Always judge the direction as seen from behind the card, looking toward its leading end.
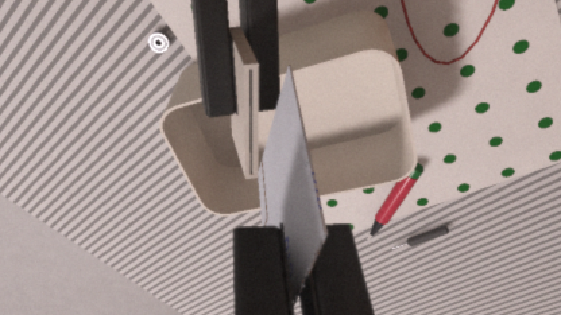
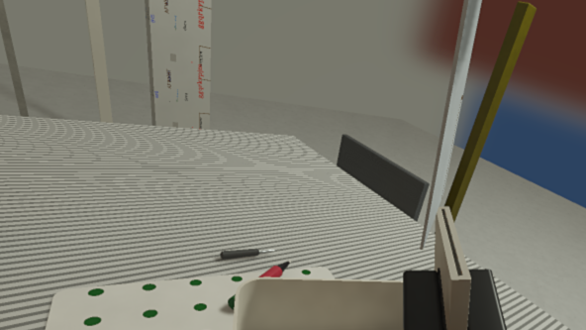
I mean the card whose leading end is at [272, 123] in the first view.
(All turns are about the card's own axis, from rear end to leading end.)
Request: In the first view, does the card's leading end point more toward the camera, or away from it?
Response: away

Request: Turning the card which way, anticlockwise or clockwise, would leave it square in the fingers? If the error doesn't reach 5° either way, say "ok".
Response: anticlockwise

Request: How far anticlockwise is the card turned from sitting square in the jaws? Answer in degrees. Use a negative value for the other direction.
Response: -12
